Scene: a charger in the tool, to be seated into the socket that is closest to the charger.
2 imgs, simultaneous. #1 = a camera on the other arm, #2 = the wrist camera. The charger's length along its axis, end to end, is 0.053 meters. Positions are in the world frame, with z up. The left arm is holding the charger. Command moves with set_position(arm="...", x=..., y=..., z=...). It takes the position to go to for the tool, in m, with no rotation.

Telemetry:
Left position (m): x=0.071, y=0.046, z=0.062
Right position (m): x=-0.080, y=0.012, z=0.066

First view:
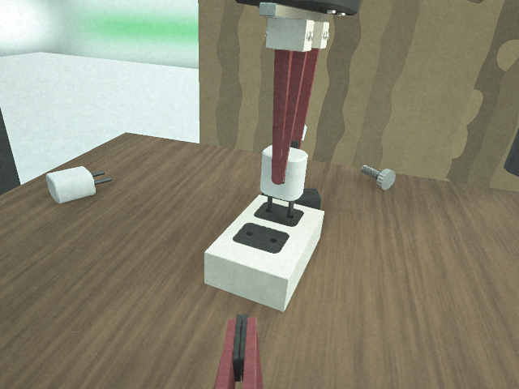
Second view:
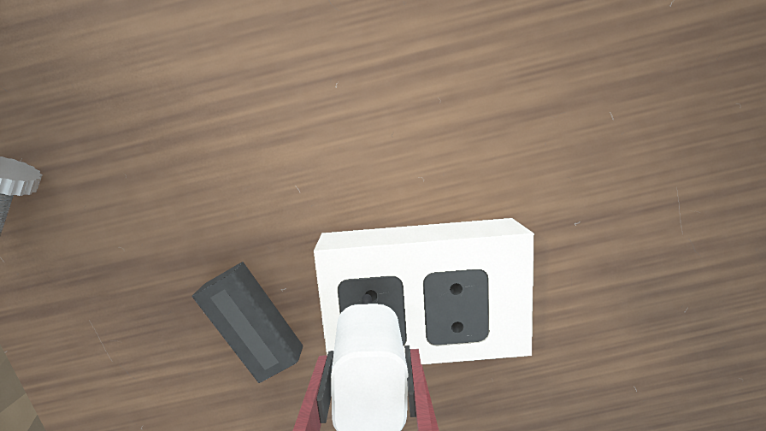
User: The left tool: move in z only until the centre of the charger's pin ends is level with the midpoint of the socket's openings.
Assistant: set_position(arm="left", x=0.071, y=0.046, z=0.061)
